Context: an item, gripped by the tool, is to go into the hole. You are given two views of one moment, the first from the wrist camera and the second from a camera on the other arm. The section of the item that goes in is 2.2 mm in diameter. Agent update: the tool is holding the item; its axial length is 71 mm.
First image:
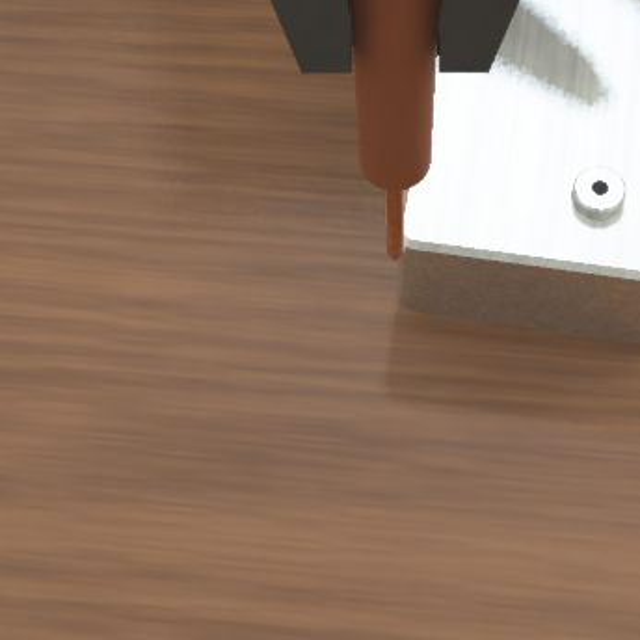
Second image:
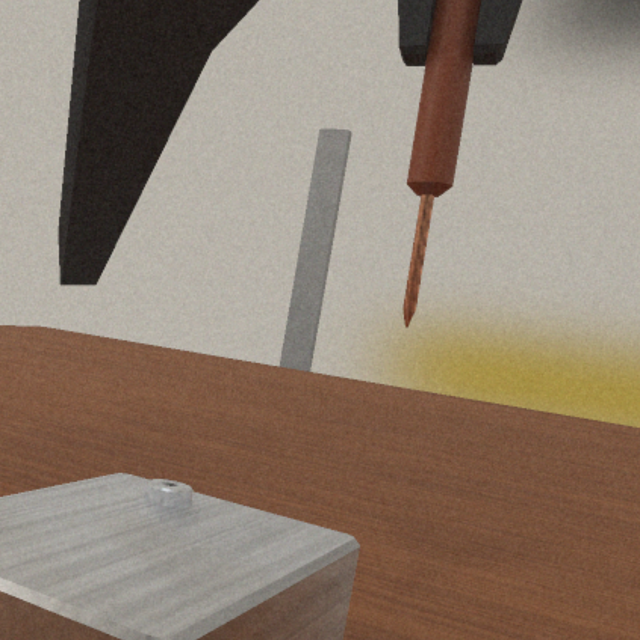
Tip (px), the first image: (395, 260)
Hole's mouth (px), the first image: (599, 187)
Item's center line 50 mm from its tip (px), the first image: (395, 16)
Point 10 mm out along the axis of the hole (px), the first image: (608, 153)
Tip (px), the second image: (406, 327)
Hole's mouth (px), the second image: (170, 484)
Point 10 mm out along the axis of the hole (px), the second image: (179, 426)
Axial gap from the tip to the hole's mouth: 31 mm
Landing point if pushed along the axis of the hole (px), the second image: (374, 499)
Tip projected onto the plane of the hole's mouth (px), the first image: (400, 357)

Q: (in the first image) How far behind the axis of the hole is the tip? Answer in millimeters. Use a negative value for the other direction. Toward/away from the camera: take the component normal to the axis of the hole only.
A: -31

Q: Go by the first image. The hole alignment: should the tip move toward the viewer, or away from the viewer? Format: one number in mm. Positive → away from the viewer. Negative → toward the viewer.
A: 31

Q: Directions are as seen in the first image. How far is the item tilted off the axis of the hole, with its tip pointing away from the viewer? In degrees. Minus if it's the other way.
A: 1

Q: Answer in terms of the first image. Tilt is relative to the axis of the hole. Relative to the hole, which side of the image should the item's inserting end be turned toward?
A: Right
